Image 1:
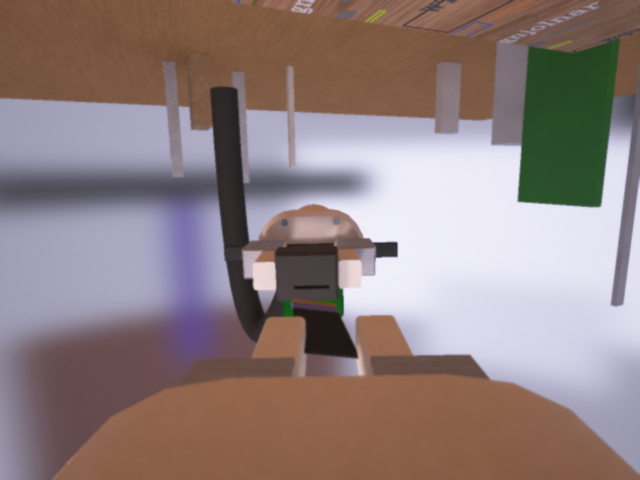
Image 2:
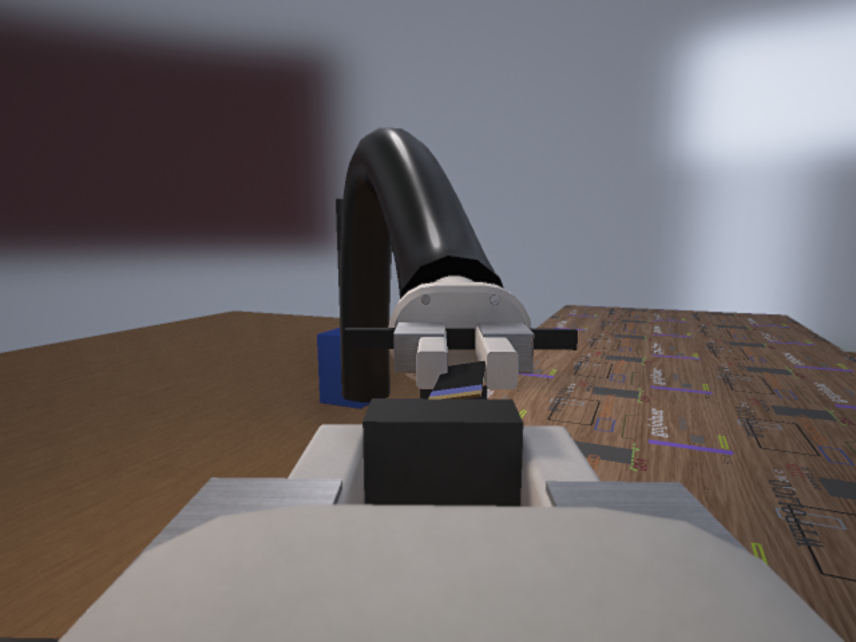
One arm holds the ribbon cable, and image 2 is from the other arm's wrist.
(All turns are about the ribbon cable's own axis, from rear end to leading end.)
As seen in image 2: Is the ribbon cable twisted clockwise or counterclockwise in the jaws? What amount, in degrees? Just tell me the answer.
Counterclockwise, 10.7°
